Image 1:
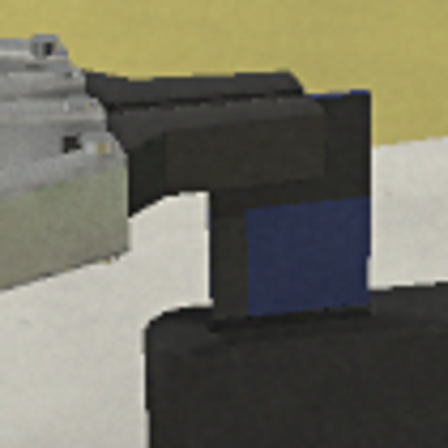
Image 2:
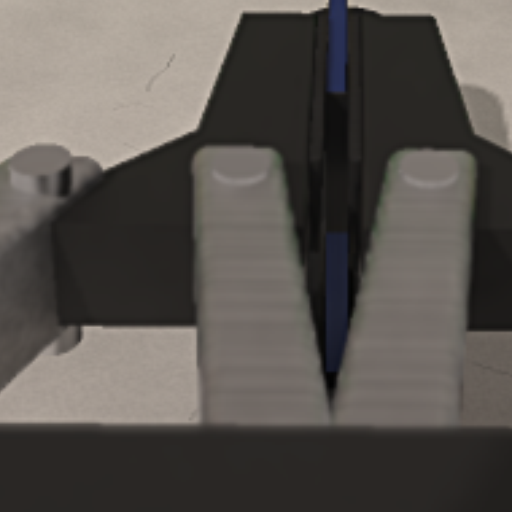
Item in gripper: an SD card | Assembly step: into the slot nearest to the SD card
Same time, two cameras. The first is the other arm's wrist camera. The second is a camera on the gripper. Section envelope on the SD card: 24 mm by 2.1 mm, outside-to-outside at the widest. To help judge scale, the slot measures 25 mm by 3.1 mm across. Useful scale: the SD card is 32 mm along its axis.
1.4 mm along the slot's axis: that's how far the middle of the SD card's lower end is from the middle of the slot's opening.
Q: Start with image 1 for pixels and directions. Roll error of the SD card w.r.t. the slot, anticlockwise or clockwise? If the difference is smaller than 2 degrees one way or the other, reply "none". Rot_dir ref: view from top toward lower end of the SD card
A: none
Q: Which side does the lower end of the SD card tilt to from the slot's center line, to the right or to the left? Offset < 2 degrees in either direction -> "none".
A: none
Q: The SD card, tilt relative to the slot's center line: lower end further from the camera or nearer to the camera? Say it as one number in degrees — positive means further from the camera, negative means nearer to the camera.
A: -1.1
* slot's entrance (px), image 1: (290, 319)
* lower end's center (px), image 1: (290, 310)
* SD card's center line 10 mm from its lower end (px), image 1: (289, 246)
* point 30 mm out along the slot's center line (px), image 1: (291, 123)
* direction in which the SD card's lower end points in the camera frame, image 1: [0.02, 0.85, 0.53]
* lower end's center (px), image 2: (338, 295)
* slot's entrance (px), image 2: (338, 306)
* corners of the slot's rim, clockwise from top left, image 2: (328, 237), (354, 238), (351, 387), (320, 386)
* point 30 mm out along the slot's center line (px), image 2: (344, 61)
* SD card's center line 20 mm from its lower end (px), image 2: (337, 137)
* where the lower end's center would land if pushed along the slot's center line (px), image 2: (337, 306)
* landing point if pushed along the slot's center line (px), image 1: (290, 318)
